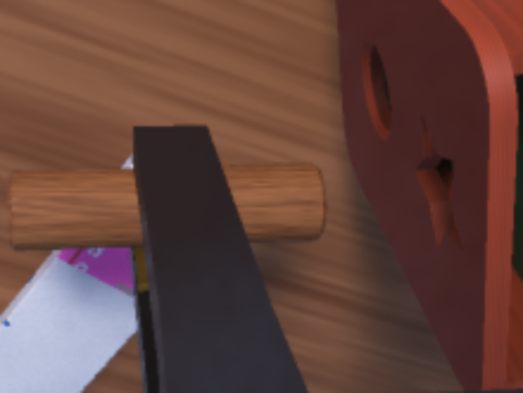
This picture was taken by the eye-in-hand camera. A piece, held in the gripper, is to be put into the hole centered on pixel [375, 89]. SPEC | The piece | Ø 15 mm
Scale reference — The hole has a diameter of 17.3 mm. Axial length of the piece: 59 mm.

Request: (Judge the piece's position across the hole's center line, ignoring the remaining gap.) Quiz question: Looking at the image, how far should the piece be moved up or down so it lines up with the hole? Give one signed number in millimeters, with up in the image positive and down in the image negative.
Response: +19 mm
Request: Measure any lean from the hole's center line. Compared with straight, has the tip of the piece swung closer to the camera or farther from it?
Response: farther
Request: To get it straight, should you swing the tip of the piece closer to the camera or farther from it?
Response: closer
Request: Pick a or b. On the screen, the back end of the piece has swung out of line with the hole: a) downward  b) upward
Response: b
